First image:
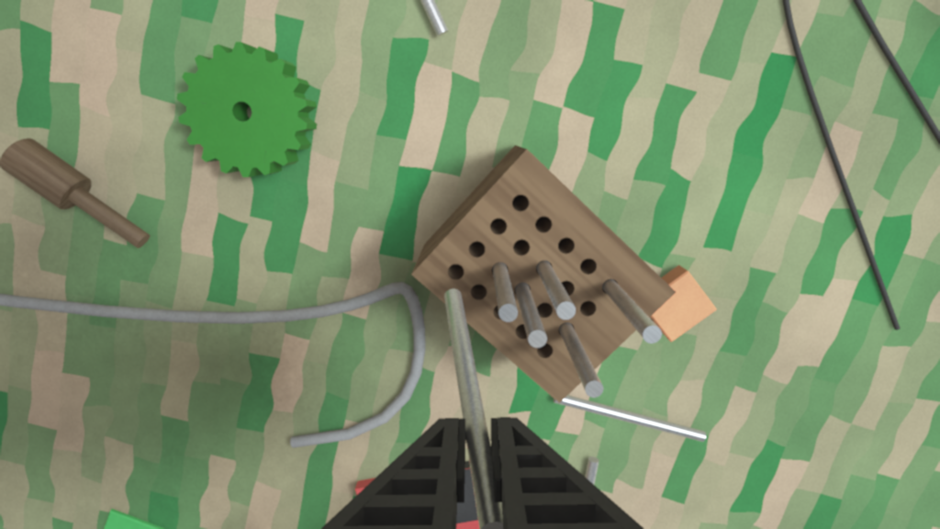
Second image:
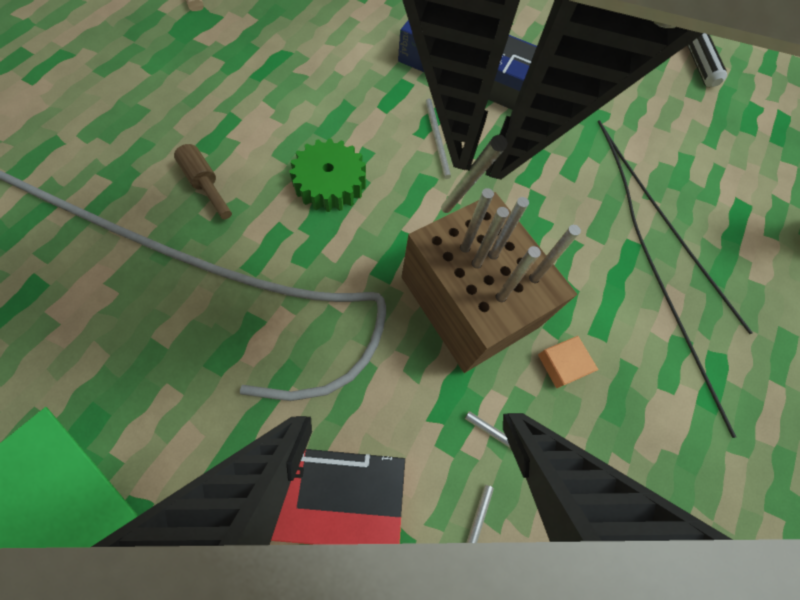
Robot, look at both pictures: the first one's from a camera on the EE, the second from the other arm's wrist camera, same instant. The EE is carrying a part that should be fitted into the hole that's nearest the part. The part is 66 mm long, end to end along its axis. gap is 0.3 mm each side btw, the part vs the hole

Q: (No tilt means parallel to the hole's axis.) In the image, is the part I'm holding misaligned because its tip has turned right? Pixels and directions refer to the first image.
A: No
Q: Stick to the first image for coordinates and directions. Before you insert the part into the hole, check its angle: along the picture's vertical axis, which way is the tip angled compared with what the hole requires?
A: Up
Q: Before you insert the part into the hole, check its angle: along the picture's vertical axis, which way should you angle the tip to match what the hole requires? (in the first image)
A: Down
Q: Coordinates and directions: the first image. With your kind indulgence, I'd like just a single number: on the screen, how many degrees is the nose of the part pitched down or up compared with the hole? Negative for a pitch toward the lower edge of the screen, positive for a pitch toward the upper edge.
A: +19°
